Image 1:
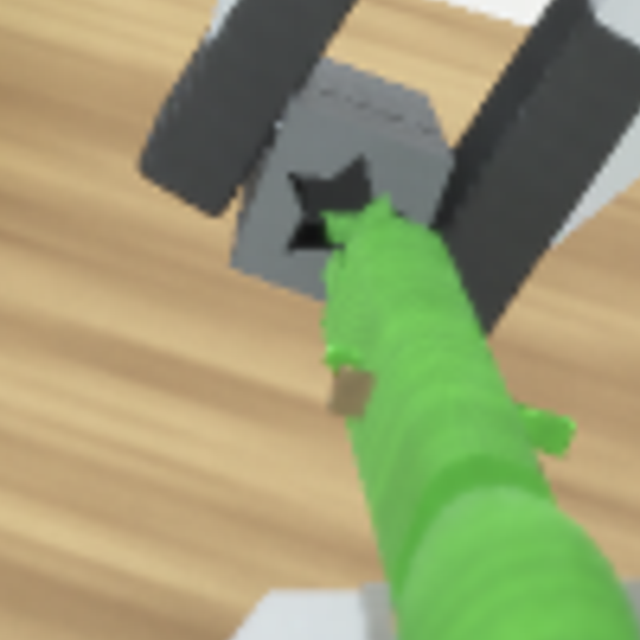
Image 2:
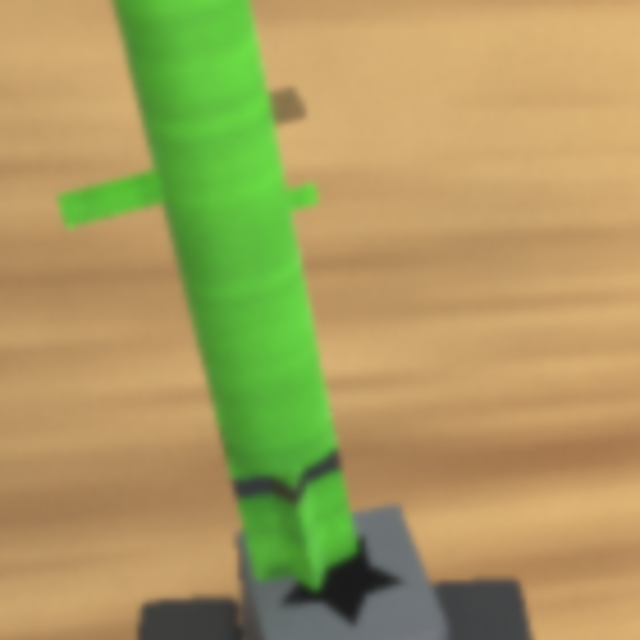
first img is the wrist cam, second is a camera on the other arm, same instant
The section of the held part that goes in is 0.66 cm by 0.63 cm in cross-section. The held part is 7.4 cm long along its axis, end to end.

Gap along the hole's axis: 1.6 mm
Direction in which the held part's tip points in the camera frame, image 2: [0.14, 0.79, 0.60]
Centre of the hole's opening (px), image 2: (338, 578)
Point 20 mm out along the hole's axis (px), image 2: (333, 324)
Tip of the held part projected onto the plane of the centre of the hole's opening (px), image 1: (366, 236)
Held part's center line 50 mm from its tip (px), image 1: (481, 575)
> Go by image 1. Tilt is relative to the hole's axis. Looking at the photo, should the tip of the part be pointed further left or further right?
It should be pointed further right.
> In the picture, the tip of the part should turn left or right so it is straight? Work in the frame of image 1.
right
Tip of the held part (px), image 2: (303, 557)
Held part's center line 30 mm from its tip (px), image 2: (207, 126)
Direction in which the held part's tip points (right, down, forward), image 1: [-0.01, -0.29, 0.96]
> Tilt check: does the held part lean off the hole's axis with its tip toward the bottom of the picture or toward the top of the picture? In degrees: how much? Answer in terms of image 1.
Up, 7°
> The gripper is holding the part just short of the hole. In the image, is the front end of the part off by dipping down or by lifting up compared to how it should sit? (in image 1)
up
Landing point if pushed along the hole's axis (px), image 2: (304, 575)
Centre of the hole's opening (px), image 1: (340, 214)
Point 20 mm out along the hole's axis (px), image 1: (344, 272)
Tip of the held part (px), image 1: (366, 241)
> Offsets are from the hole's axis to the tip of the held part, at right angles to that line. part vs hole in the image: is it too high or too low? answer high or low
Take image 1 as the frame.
low
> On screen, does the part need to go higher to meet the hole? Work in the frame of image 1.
Yes
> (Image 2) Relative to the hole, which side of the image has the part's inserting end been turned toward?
Right
